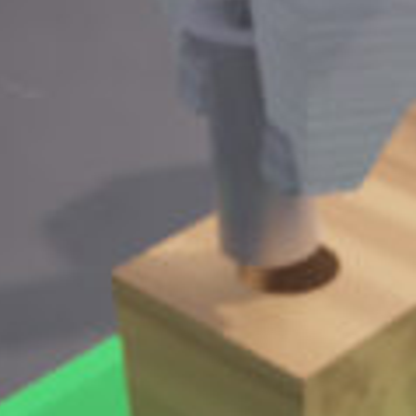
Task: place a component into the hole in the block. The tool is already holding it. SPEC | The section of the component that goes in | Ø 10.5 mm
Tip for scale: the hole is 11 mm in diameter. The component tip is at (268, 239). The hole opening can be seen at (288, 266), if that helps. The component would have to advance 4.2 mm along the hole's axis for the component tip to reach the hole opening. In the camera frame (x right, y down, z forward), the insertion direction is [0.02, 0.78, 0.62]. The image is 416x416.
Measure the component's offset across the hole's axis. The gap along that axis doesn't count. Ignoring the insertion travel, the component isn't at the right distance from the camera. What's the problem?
It's too close to the camera.
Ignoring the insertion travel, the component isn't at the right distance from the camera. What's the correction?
Move it farther from the camera.
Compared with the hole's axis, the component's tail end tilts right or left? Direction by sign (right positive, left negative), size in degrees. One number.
0
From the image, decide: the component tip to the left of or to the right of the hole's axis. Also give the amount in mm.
1.9 mm left
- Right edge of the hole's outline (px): (340, 263)
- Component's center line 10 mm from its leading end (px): (263, 153)
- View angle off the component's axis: 58°
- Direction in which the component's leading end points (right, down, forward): [0.02, 0.78, 0.62]
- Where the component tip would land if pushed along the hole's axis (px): (270, 272)
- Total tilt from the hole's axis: 0°
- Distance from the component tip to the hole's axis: 2.2 mm
